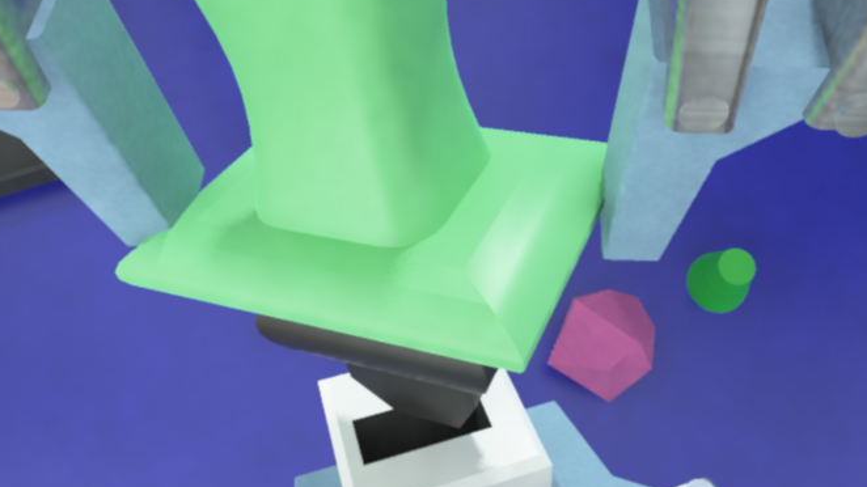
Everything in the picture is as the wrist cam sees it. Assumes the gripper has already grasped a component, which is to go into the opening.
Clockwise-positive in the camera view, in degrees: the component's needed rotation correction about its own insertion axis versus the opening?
-41°
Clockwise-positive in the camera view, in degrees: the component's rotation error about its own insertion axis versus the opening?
41°
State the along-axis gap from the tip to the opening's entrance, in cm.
0.34 cm
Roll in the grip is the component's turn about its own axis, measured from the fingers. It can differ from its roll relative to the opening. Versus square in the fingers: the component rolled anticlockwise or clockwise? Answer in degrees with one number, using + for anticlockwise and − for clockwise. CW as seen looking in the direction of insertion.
-21
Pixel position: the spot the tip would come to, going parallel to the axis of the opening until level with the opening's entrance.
[436, 420]
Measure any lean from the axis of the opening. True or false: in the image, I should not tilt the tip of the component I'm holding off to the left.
False
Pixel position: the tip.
[434, 408]
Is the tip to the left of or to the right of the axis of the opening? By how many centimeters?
right, 0.26 cm
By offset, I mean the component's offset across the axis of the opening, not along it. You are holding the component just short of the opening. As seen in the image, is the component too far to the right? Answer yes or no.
Yes
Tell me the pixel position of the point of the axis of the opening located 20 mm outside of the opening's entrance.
[409, 344]
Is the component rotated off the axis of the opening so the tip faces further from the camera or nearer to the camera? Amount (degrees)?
0 deg
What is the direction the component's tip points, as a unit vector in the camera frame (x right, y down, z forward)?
[0.08, 0.72, 0.69]
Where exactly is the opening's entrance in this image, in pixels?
[421, 423]
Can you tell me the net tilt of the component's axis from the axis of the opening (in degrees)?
4 deg
